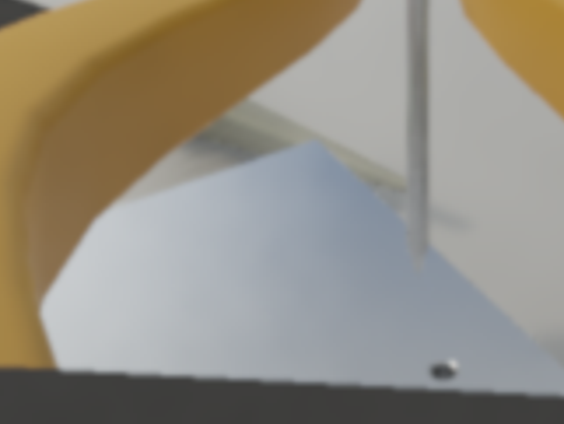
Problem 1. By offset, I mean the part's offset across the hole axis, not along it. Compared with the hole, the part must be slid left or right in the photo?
Right

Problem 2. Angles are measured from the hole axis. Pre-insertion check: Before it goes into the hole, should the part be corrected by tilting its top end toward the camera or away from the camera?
Its top end should be tilted 11° toward the camera.

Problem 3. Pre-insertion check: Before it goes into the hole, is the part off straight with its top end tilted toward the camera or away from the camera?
Its top end is tilted 11° away from the camera.

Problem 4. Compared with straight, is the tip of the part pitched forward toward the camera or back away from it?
The tip is pitched forward toward the camera.

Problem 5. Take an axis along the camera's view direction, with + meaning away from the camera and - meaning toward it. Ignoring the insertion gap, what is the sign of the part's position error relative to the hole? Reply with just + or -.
+

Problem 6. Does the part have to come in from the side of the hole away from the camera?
Yes

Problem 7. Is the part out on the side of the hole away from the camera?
Yes
